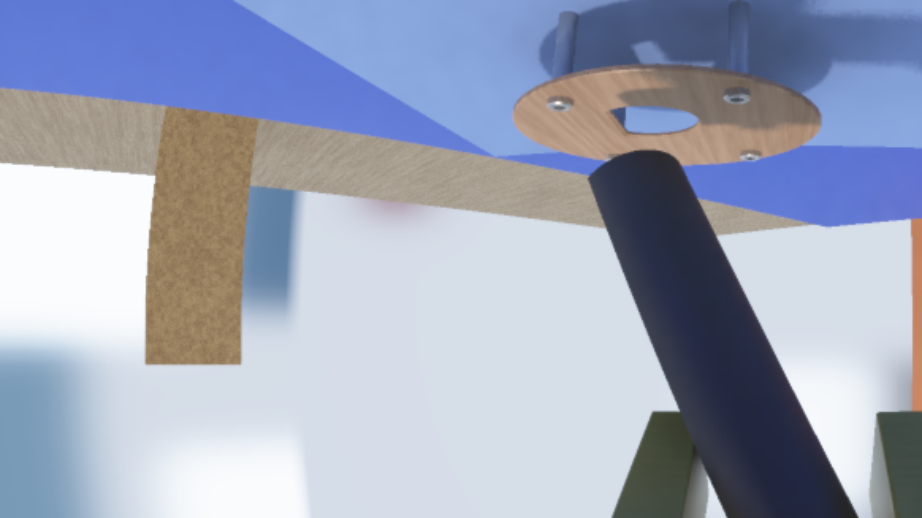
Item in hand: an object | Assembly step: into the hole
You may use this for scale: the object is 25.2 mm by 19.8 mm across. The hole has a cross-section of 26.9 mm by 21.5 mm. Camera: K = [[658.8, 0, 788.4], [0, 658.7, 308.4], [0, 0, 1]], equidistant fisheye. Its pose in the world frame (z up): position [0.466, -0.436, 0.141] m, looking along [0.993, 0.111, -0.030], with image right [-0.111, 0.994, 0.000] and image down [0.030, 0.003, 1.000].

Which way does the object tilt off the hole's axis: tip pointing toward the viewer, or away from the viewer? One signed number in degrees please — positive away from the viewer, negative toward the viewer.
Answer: 30

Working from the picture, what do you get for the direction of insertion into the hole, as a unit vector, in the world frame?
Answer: [0.00, 0.00, -1.00]

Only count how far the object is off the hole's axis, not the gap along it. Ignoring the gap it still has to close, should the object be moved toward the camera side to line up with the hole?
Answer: No

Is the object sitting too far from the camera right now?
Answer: No

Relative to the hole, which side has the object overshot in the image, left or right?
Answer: Left

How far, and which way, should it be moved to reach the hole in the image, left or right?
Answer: 3.3 mm right

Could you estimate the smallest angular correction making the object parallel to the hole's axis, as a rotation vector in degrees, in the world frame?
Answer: [23, 26, 0]

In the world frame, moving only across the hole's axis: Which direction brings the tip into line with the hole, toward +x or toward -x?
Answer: +x

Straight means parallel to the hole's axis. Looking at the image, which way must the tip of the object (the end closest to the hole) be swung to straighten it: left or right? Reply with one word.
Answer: right

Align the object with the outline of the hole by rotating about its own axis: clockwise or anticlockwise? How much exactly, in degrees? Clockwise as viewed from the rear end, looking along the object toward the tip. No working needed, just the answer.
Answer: 0 deg

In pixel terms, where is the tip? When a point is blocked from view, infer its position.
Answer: (631, 190)

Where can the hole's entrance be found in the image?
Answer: (647, 123)

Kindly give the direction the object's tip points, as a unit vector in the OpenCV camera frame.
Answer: [-0.43, -0.81, 0.40]

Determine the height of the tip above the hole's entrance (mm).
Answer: 23.1 mm

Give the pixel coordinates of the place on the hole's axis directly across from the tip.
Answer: (644, 208)

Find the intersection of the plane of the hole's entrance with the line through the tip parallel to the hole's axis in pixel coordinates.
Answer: (636, 94)
